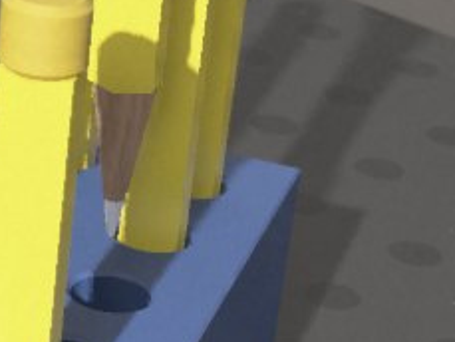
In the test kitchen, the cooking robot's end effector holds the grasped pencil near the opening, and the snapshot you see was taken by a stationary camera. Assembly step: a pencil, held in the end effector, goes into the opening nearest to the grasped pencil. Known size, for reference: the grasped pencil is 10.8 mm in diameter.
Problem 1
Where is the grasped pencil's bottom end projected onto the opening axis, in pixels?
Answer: (116, 244)
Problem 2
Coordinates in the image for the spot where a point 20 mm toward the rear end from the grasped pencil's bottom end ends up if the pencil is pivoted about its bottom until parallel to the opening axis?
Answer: (124, 108)
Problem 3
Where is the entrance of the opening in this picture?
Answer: (111, 291)
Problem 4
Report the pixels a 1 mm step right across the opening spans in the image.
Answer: 6.8
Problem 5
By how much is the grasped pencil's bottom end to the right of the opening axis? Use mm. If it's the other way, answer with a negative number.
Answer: -1
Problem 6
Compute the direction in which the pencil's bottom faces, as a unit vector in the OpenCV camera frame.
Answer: [-0.10, 0.83, 0.55]
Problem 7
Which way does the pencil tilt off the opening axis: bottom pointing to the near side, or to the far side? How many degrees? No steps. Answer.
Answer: 3° to the far side
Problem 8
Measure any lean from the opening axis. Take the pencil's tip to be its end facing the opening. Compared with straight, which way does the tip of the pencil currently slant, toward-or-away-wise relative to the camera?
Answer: Away from the camera
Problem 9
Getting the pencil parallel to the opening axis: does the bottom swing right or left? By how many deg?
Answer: 1° left
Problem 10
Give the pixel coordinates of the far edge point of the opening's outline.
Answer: (113, 272)
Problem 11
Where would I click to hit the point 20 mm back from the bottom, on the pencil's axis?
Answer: (122, 110)
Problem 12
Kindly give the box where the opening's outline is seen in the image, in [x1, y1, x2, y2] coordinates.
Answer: [70, 272, 151, 310]
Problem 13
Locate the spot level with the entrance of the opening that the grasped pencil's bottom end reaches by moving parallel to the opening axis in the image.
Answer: (105, 280)
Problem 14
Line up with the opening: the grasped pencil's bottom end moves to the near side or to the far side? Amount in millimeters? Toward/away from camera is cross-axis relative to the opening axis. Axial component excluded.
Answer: 3 mm to the near side
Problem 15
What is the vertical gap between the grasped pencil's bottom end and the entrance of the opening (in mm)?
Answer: 8
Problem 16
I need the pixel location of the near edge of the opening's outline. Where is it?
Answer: (109, 310)
